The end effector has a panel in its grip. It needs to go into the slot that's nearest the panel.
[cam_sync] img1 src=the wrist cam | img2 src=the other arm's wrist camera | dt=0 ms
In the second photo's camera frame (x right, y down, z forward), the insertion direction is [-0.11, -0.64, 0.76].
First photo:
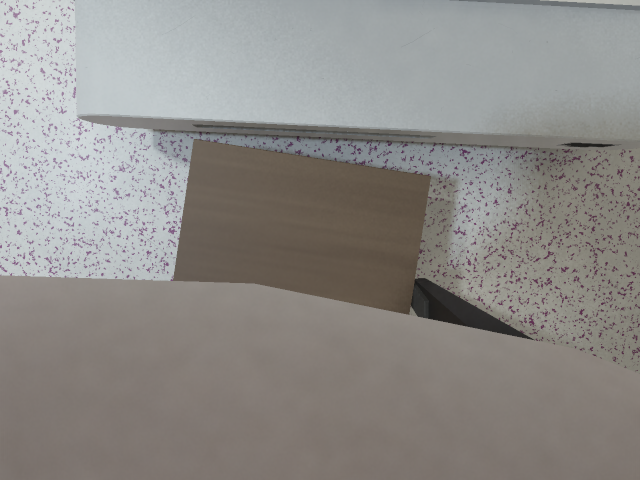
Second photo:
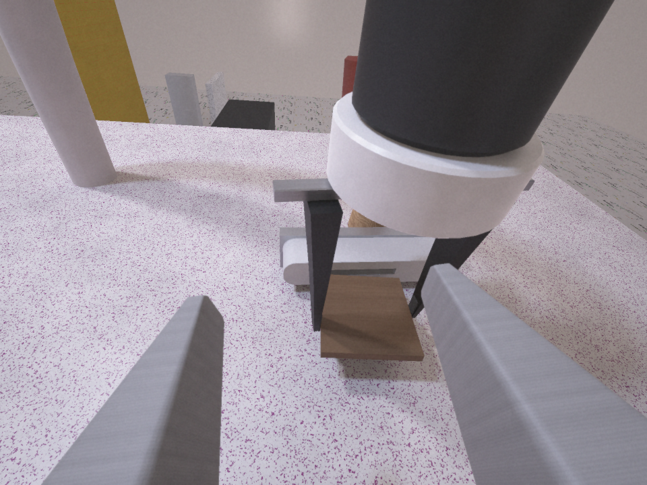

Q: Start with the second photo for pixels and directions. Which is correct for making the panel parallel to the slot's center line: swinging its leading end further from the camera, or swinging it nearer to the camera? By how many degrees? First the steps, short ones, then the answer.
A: Leading end at (359, 278)
50 mm back along its center line: (367, 328)
If it were straight, that would be at (374, 332)
The difference has a component of 4.9 px nearer to the camera
At about 0.82 px/mm, that's 4.9 / 0.82 = 6.0 mm
Its tail end leans asin(6.0 / 50) = 7° that way, so its leading end points further from the camera
Final answer: 7° nearer
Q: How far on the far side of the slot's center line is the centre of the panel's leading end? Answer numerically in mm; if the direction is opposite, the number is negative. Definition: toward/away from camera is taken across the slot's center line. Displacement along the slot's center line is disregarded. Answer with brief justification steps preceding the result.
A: The second photo: leading end at (359, 278), slot at (357, 272)
The first photo: leading end at (313, 159), slot at (314, 131)
Let g be the gap along the axis, d the offset away from the second photo's camera, and s the offset to the right in the second photo
s ≈ 0.1 mm
In the second photo it looks 5.2 mm out along the axis: 0.74 g + 0.67 d = 5.2
In the first photo it looks 7.1 mm out along the axis: 0.99 g + 0.11 d - 0.04 s = 7.1
Solving: g = 7.2 mm, d = -0.2 mm
Final answer: -0.2
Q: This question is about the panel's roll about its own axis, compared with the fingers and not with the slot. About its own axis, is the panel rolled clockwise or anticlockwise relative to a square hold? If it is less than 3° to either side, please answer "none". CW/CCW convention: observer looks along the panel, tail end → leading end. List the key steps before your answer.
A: Across its leading end, its midline runs from (320, 276) to (398, 280)
Square in the fingers, that would run from (320, 277) to (398, 279)
So it's rolled about 1° clockwise
Final answer: none
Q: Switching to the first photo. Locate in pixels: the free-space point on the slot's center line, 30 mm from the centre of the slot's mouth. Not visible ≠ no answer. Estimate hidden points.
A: (309, 243)
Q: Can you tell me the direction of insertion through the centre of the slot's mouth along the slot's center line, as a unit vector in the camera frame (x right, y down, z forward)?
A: [0.05, -0.99, -0.11]
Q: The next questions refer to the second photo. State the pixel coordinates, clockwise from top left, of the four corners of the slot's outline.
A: (319, 270), (396, 268), (394, 274), (319, 276)
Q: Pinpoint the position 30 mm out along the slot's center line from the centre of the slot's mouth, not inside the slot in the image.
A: (365, 301)
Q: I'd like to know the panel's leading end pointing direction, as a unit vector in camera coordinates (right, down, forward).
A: [-0.01, -0.57, 0.82]
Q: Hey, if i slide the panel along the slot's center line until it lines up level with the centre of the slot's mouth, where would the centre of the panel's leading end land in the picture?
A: (358, 272)
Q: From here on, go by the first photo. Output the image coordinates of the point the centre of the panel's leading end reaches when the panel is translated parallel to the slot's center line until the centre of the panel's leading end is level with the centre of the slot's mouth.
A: (314, 131)
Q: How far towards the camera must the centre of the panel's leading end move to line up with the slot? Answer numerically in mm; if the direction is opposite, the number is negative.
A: -0.3
